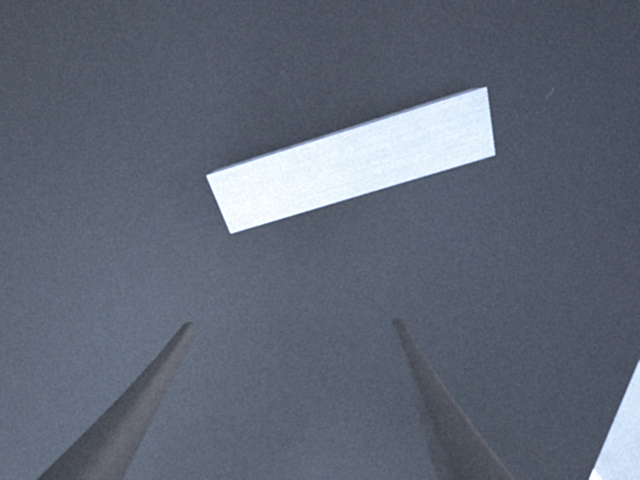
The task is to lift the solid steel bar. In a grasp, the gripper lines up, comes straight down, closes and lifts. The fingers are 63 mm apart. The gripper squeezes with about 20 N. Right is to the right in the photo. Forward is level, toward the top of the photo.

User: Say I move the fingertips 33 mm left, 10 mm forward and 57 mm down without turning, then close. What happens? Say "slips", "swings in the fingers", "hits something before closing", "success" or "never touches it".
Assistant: never touches it
